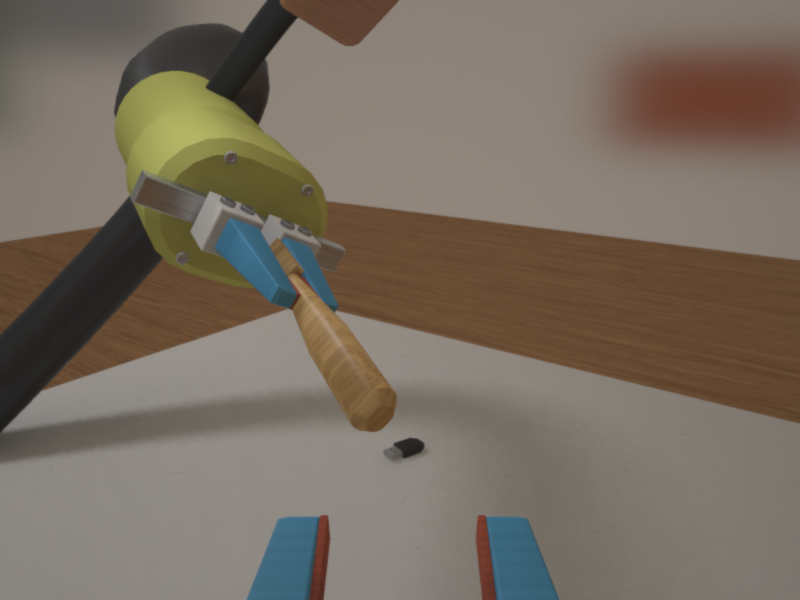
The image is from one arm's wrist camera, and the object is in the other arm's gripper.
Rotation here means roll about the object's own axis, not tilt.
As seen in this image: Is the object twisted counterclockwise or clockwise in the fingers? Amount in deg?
16.9 degrees clockwise
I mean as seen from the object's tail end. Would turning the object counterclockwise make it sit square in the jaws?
no
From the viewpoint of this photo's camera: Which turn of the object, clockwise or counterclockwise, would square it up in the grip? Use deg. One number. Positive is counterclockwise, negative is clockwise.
16.9
